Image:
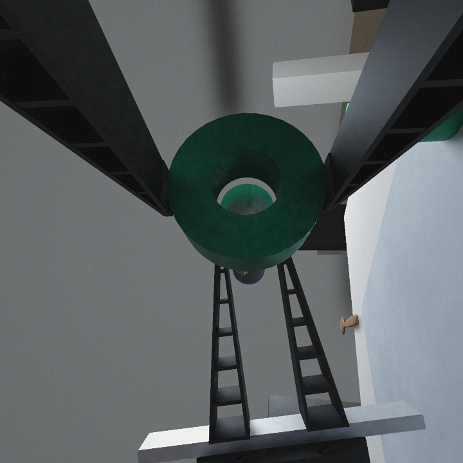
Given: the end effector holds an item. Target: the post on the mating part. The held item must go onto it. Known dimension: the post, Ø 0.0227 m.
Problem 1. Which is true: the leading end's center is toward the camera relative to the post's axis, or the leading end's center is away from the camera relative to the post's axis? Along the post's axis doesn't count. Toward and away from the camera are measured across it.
toward

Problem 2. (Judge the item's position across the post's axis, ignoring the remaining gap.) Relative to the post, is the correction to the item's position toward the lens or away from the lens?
Away from the lens

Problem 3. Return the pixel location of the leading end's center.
(246, 205)

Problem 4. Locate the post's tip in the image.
(246, 208)

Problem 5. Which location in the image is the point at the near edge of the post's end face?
(247, 233)

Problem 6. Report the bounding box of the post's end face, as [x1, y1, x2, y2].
[220, 183, 273, 233]

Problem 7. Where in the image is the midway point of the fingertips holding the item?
(246, 195)

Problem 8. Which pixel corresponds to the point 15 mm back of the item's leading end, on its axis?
(246, 189)

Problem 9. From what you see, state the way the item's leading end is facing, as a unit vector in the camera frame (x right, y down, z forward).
[0.06, 0.29, 0.95]

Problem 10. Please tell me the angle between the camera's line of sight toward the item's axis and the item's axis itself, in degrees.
22

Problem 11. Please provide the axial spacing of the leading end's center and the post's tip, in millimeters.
8.1

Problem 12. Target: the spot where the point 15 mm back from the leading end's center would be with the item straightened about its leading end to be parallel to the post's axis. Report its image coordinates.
(246, 188)

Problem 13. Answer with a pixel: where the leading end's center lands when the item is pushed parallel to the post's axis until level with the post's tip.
(246, 212)
